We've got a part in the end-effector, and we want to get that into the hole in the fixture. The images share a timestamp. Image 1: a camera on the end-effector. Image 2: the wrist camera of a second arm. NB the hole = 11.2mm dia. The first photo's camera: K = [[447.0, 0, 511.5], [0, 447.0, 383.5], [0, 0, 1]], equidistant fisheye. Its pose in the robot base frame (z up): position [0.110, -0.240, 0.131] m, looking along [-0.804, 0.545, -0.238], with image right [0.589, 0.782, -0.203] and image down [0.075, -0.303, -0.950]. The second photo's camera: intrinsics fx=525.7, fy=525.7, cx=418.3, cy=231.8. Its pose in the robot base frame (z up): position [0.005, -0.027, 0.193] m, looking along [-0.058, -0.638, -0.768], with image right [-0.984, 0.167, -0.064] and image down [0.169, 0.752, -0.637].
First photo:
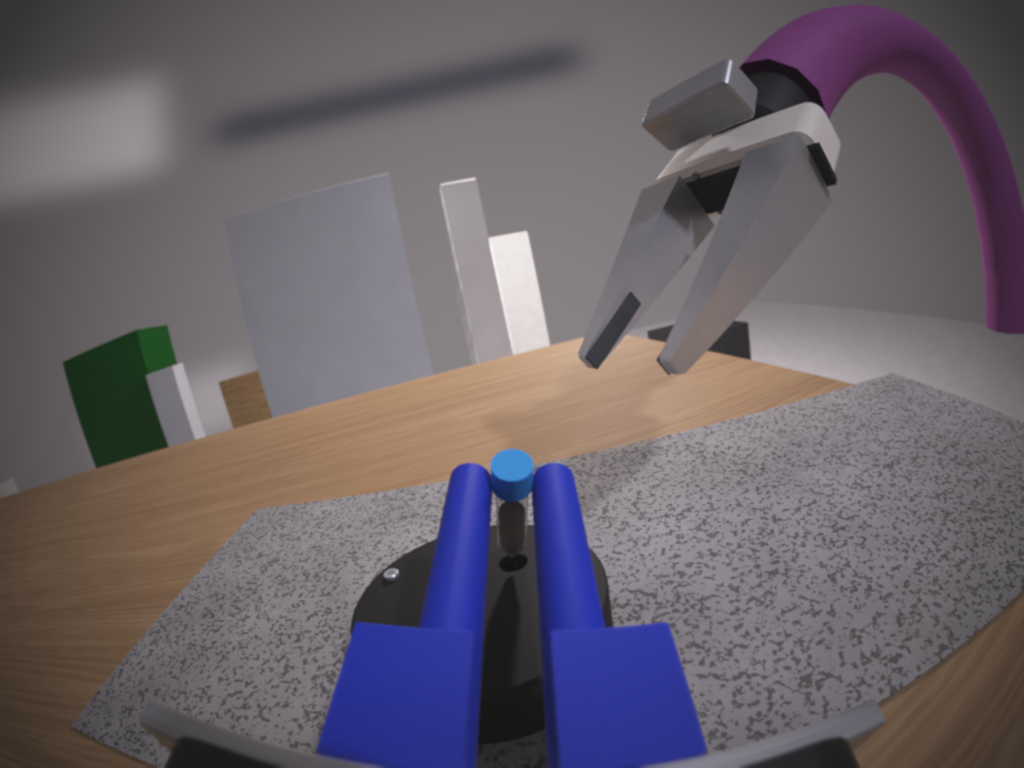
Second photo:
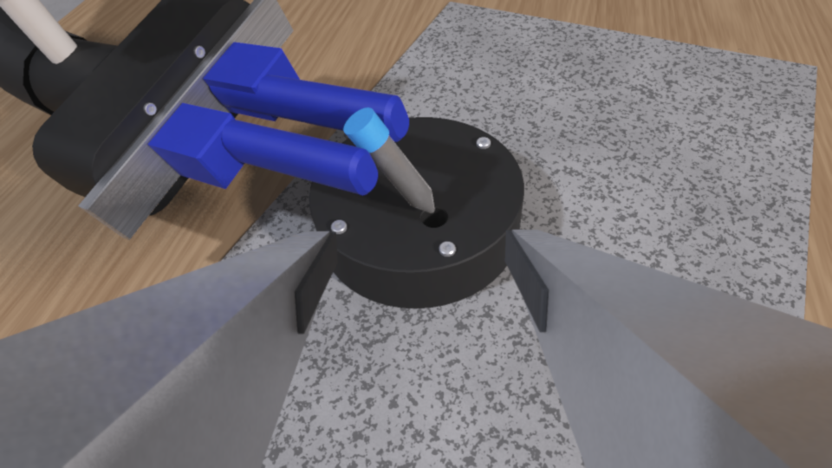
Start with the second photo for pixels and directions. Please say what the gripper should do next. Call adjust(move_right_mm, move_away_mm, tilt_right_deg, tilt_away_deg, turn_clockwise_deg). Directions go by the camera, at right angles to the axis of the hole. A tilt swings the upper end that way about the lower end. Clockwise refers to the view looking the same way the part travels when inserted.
adjust(0.8, 0.1, 27, -2, 0)
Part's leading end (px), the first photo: [511, 554]
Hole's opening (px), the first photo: [513, 562]
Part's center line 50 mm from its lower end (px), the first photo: [511, 469]
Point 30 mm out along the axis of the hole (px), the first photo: [496, 496]
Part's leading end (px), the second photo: [431, 210]
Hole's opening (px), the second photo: [434, 217]
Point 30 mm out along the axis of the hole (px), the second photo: [430, 164]
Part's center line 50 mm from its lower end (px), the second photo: [362, 125]
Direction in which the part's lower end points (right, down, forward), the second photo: [0.50, 0.57, 0.65]
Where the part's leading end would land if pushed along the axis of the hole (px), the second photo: [432, 217]
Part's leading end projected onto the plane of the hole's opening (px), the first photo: [514, 563]

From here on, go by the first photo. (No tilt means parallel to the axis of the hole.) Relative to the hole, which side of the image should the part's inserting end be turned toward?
Right

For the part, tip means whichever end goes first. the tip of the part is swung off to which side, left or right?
left
